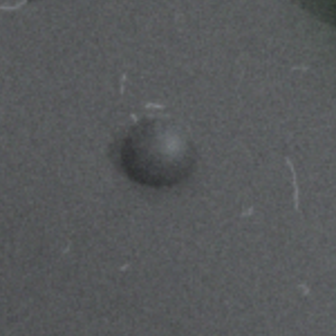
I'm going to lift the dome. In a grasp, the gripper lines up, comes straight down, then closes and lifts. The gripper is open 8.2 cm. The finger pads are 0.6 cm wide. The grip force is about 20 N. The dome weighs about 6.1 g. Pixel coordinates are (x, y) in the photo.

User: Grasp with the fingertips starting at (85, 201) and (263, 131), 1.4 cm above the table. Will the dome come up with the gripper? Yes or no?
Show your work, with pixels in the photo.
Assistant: Way in: clear.
Between the pads: nothing. They close 0.5 cm to the side of it.
Answer: No
